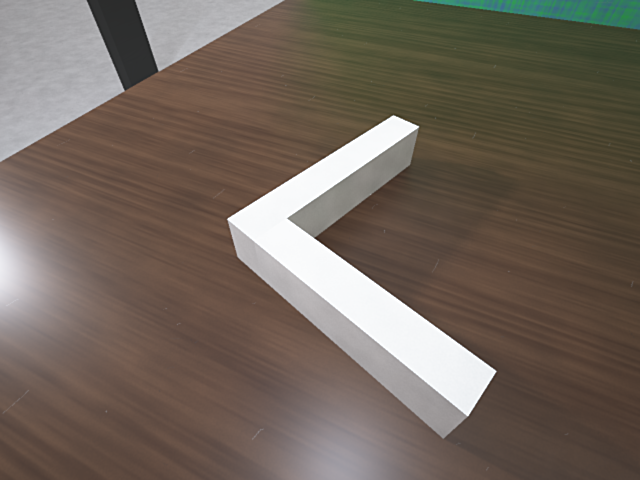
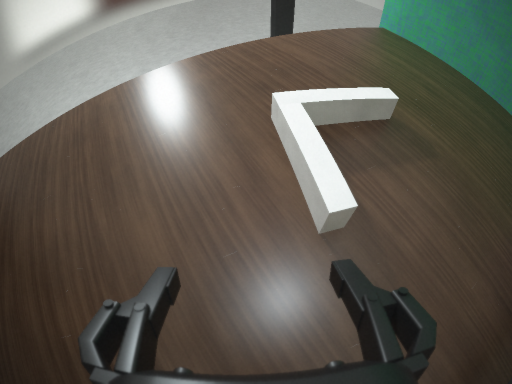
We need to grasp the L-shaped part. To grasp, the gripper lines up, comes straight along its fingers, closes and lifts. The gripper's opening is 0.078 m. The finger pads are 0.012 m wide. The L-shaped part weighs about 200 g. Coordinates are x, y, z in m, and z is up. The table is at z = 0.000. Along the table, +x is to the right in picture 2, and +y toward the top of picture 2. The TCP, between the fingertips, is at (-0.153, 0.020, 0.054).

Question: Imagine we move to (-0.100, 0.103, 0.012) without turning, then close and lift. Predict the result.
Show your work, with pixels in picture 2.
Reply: Open fingertips: (273, 189) and (361, 186)
Their height above the table: 0.012 m
Way in: clear.
The fingers overlap it by 0.041 m from their tips.
Width at the pads: 0.027 m
Once gripped, the pads press on it head-on.
Weight: about 200 g
Center of mass: (328, 125)
The pads can hold that.
Answer: It's held firmly, and lifts cleanly.
